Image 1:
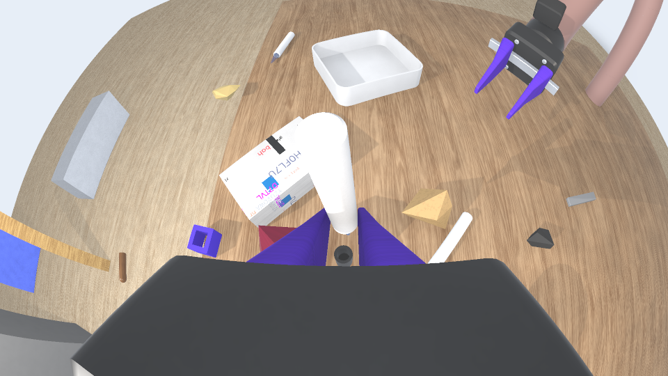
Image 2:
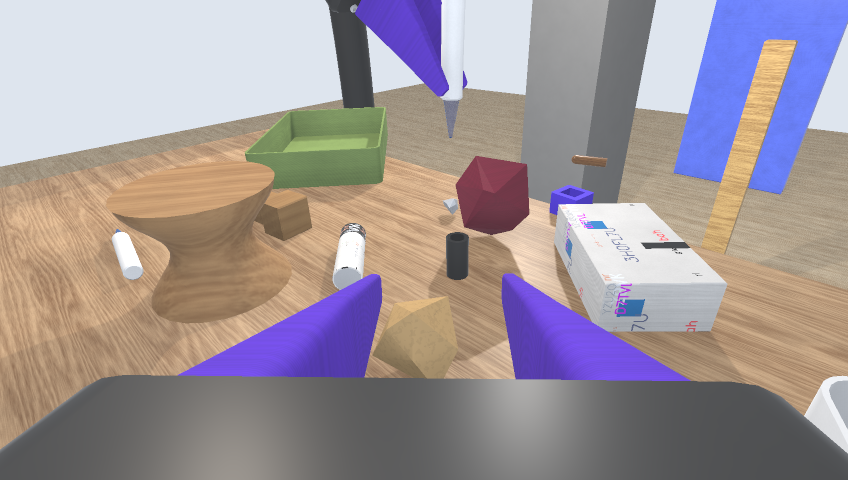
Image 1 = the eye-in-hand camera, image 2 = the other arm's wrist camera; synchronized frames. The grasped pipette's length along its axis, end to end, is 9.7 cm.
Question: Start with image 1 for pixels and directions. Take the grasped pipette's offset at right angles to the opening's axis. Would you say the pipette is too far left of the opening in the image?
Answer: No
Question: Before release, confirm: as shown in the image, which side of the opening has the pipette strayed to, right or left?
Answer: Right
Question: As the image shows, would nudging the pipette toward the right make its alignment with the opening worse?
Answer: Yes
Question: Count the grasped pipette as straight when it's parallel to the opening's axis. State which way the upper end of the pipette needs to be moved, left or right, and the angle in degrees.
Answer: Right, 3 degrees
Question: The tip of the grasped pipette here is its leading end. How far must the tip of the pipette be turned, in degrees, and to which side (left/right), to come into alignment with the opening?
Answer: 3 degrees, left
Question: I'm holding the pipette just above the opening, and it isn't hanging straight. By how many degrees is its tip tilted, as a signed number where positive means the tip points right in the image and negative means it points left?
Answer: 3°
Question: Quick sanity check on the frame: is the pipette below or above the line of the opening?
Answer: Below
